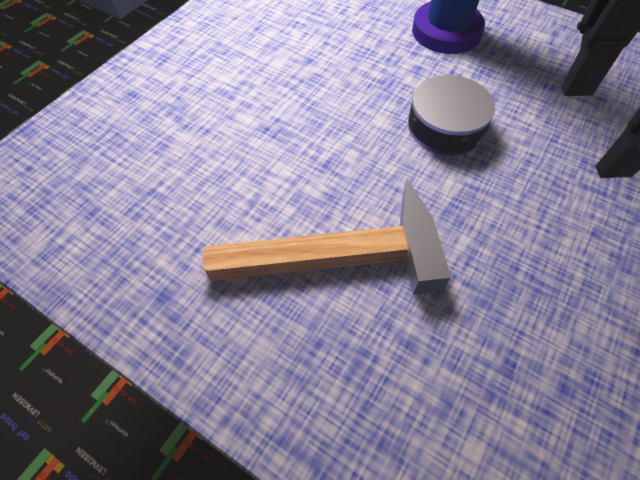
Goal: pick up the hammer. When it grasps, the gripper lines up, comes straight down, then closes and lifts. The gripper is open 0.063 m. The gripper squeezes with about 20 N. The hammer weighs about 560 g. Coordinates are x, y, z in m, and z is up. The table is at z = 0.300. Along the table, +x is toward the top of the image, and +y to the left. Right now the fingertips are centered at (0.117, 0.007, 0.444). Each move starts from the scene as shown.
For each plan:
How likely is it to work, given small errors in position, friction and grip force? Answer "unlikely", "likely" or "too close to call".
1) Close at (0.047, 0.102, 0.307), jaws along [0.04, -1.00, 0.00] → unlikely
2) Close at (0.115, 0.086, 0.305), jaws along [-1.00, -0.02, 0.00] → unlikely
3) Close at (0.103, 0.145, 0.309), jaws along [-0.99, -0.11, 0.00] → likely
